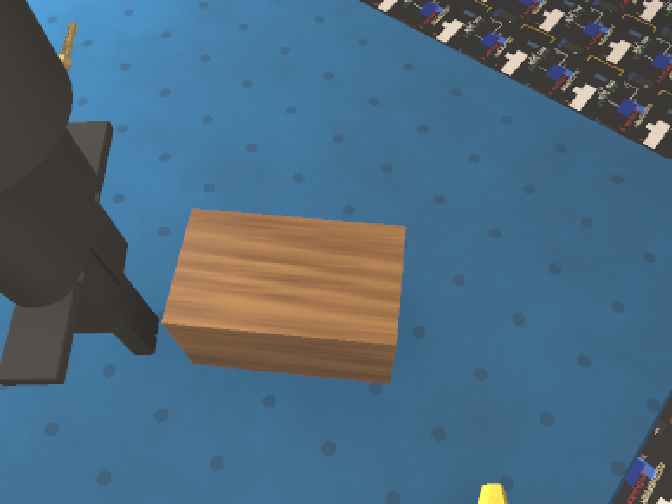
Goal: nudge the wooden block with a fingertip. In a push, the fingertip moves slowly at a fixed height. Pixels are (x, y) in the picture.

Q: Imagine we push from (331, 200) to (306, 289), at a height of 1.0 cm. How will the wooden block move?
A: It slides along with almost no turn.
